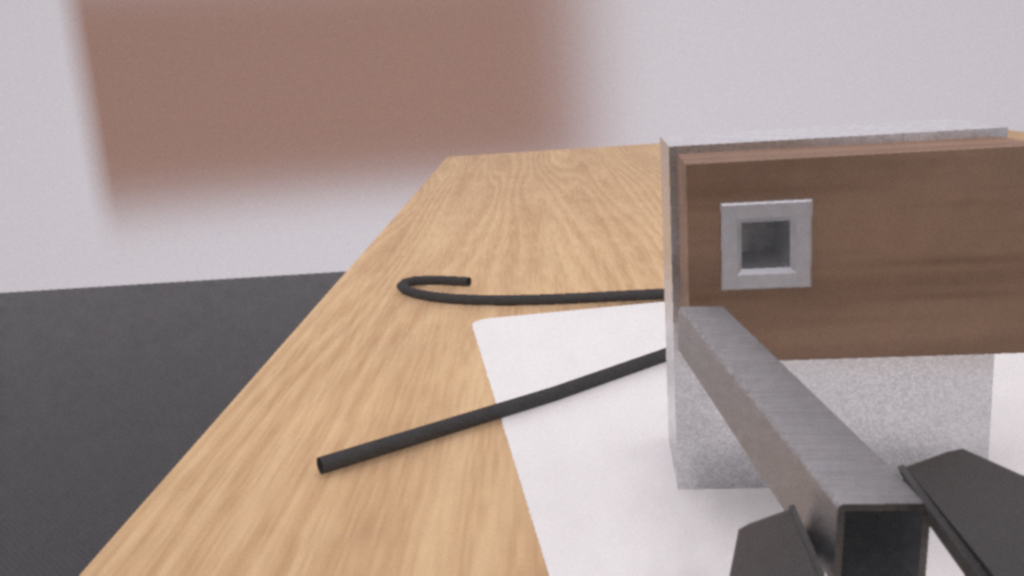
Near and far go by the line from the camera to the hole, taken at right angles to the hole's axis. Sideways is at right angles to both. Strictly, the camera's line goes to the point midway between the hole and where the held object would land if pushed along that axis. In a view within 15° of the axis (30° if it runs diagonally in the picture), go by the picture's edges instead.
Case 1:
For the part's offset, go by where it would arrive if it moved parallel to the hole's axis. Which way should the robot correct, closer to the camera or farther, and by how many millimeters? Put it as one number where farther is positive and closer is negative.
-7.4 mm
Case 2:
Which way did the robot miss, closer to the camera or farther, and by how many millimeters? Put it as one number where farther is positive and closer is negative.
+7.4 mm
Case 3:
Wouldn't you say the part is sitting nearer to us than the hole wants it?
No
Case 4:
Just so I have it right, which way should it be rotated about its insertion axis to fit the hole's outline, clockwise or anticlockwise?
Anticlockwise
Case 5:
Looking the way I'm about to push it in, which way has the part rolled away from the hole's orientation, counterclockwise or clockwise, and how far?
Clockwise, 3°.
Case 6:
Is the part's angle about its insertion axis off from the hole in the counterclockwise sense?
No.
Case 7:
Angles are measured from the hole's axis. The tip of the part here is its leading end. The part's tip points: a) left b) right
a
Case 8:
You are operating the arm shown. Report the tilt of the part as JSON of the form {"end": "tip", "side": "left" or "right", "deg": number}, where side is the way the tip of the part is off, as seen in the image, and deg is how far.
{"end": "tip", "side": "left", "deg": 6}
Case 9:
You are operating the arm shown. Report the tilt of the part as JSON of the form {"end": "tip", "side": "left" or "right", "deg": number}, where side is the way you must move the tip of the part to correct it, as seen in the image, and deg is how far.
{"end": "tip", "side": "right", "deg": 6}
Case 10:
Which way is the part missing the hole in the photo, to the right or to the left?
It's missing it to the left.
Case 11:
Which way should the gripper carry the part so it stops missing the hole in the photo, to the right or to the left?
It should carry it to the right.
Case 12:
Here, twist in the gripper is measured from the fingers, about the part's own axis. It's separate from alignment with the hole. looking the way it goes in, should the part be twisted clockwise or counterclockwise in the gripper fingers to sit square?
counterclockwise
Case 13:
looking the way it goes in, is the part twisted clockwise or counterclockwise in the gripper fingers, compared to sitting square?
clockwise
